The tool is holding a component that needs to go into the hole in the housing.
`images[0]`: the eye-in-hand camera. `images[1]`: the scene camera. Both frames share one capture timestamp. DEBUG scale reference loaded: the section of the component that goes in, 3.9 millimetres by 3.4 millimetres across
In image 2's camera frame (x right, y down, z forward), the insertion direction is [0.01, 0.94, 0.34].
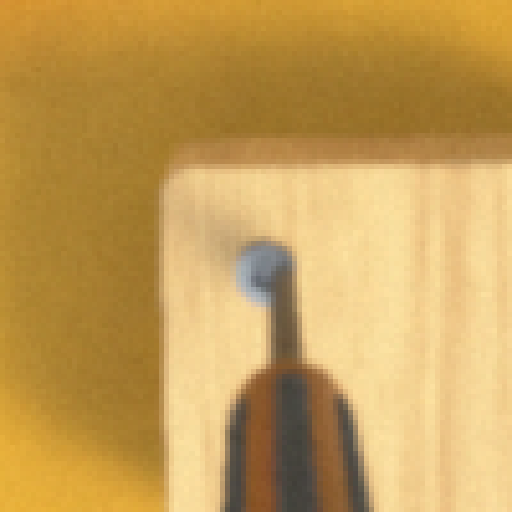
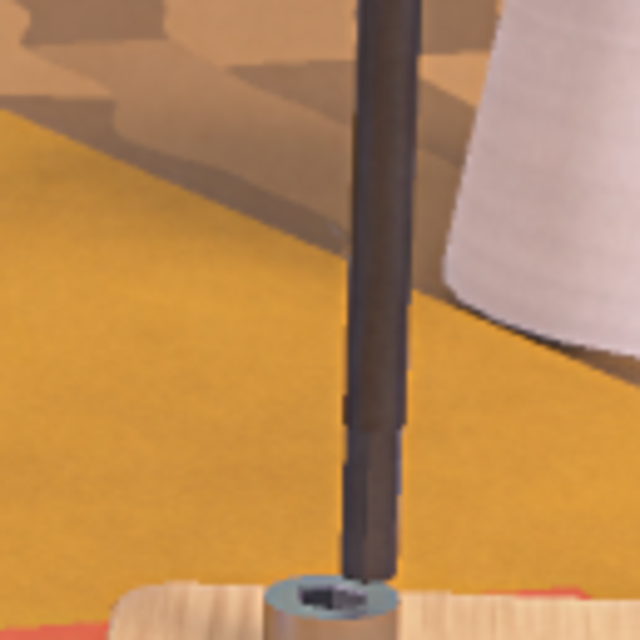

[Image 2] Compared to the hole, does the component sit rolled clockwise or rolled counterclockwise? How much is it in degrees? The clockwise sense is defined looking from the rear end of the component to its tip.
Unclear from this view: probably between 15.0° clockwise and 23.0° counterclockwise. I'd look again from closer, or from another side.
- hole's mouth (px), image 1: (266, 275)
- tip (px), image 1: (282, 277)
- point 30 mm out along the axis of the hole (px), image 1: (266, 324)
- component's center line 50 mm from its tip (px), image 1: (287, 367)
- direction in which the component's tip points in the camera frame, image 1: [0.03, -0.05, 1.00]
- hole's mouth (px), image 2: (332, 596)
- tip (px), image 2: (368, 575)
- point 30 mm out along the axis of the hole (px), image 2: (348, 132)
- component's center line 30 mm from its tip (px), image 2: (385, 109)
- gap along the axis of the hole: 1 mm
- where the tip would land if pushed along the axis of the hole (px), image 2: (367, 598)
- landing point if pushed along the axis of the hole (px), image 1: (282, 274)
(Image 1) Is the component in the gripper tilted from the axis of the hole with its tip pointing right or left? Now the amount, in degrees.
0.0°
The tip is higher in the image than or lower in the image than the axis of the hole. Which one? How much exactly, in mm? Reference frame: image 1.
0 mm
